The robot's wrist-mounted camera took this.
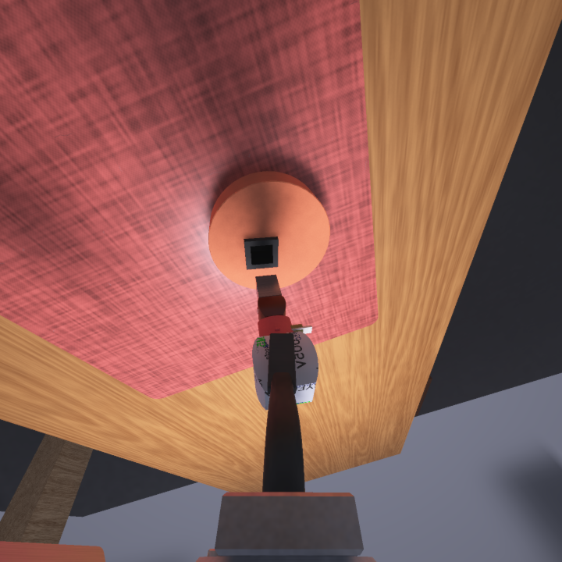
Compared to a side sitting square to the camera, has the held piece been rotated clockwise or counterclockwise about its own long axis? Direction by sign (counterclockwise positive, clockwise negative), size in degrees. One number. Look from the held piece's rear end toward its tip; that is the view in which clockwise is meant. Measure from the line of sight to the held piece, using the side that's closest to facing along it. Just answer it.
-8

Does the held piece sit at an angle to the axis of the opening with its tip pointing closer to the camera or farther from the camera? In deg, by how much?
1° farther

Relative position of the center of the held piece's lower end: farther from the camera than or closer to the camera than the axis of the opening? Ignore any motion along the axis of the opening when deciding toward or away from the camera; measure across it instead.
Farther

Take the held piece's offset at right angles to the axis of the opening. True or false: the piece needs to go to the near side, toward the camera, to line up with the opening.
True

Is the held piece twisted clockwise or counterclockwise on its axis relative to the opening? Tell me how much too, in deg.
0°
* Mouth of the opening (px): [262, 255]
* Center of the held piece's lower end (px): [265, 283]
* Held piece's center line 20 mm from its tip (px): [270, 303]
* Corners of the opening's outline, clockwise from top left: [250, 246], [272, 244], [273, 263], [251, 265]
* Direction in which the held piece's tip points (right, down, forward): [-0.18, -0.61, 0.77]
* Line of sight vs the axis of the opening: 34°
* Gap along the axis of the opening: 16 mm
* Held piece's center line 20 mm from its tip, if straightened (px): [270, 304]
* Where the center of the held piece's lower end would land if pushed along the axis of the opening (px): [263, 269]
